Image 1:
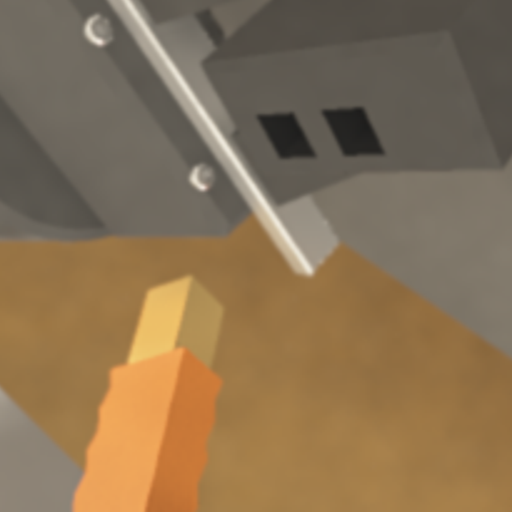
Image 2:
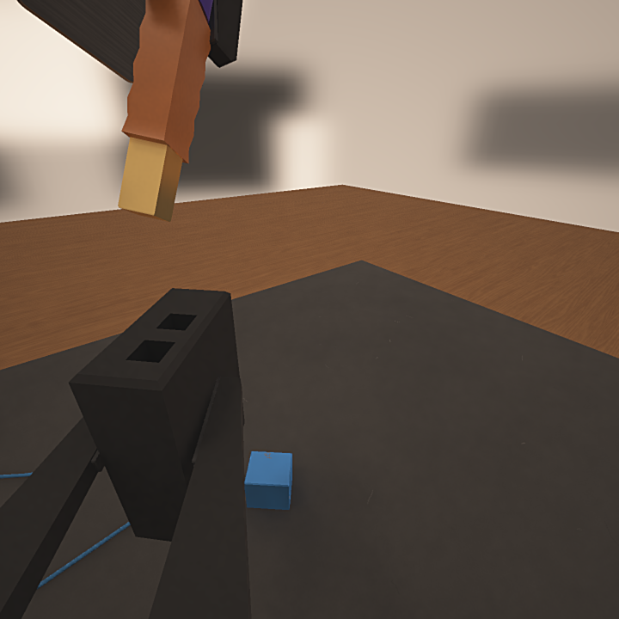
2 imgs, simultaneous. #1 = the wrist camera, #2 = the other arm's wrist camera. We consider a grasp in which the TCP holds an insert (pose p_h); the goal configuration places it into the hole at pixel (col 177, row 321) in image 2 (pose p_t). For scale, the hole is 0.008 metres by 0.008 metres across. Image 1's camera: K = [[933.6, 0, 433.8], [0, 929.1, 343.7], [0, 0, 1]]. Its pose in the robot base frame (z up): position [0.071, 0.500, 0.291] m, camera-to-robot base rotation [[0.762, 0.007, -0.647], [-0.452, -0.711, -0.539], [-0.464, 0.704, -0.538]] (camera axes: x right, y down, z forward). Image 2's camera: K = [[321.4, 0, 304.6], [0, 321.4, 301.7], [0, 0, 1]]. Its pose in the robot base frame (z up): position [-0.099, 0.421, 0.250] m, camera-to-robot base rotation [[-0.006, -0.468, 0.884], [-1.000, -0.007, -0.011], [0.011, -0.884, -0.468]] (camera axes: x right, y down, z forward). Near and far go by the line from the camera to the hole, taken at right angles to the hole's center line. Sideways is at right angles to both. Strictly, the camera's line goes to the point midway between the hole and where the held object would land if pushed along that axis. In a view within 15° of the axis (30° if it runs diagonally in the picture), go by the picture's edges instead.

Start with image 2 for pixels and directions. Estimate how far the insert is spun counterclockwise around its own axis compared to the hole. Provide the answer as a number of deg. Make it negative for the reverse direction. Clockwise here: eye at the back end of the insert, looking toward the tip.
2

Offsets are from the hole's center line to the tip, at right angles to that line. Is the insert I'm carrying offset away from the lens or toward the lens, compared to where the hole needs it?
It's offset toward the lens.

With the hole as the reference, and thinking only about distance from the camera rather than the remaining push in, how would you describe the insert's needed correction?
Further from the camera

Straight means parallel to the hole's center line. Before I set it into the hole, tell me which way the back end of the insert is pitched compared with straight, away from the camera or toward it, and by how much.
Away from the camera by 17°

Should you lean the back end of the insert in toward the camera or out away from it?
toward

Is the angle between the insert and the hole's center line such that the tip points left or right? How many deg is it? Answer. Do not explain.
left, 21 deg

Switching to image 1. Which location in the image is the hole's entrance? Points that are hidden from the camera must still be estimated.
(353,132)

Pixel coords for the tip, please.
(186,297)

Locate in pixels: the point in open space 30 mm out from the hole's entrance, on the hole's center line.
(230,270)

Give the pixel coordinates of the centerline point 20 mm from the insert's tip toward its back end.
(156,421)

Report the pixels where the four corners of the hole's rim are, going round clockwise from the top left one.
(320,110), (363,106), (386,154), (343,156)

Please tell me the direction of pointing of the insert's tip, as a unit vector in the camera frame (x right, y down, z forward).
[0.02, -0.78, 0.62]

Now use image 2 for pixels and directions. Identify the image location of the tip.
(145,215)

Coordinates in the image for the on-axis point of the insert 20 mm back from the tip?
(164,112)

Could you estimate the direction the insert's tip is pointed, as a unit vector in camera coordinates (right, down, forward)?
[-0.22, 0.97, 0.07]

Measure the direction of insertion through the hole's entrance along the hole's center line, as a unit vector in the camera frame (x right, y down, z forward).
[-0.01, 0.88, 0.47]

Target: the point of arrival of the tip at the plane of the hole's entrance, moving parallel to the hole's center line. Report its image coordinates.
(174,345)

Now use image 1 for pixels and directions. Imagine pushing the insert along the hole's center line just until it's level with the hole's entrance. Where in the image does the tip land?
(312,159)

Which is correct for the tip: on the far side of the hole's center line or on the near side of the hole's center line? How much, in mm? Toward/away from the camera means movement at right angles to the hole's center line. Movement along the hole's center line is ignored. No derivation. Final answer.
far side, 11.3 mm

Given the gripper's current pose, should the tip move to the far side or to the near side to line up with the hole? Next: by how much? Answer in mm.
near side, 11.3 mm
